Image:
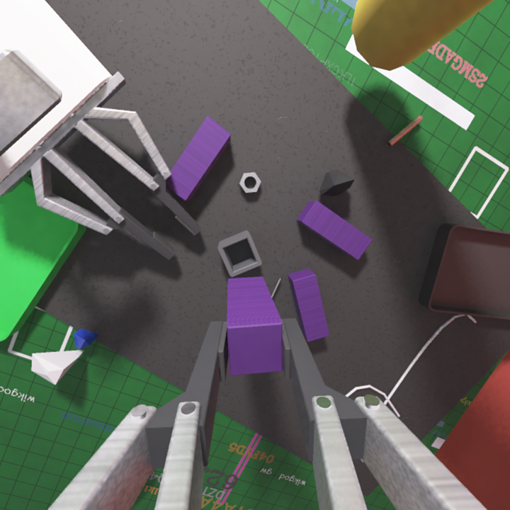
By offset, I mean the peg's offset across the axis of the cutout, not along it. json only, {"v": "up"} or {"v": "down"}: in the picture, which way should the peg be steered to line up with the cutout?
{"v": "up"}
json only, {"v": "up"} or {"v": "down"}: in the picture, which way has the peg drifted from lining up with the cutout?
{"v": "down"}
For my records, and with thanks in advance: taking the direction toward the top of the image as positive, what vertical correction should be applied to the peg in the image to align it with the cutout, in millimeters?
+14.2 mm
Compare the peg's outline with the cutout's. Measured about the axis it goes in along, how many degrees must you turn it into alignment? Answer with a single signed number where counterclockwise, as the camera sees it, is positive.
+20 degrees
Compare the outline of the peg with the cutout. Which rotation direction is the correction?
Counterclockwise
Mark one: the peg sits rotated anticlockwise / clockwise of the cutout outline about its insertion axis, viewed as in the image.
clockwise
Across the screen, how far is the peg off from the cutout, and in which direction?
1.7 mm to the right
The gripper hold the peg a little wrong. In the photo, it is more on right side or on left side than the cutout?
Right side
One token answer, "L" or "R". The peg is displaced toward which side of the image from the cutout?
R
